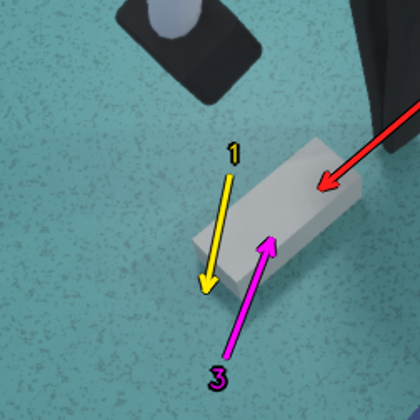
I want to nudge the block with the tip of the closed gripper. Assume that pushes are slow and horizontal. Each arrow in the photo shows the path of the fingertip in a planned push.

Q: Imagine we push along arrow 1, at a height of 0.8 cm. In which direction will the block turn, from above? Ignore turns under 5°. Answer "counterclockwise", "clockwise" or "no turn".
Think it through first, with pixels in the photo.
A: The push goes from [229, 176] to [205, 290].
In the photo, it goes mostly down.
The center of mass is at [279, 217].
The push's line passes left of the center of mass.
Pushing down, left of the center of mass, turns it counterclockwise.
Answer: counterclockwise
